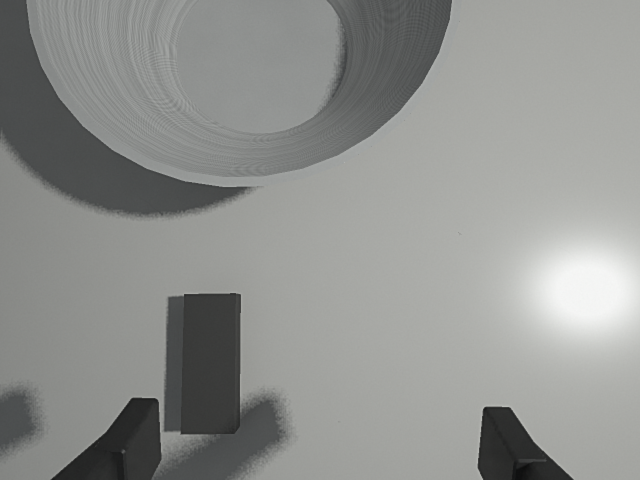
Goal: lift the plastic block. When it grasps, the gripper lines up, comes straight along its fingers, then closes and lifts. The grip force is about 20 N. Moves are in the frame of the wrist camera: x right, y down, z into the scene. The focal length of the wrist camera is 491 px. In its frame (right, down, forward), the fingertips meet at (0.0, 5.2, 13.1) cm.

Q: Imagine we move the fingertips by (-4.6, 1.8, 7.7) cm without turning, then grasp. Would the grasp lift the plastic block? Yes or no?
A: Yes
